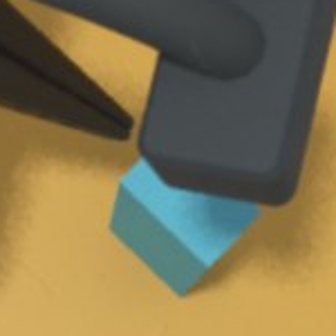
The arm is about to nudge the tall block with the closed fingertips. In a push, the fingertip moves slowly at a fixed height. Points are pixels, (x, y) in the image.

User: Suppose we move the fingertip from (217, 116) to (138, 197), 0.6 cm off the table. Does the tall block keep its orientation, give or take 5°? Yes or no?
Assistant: No
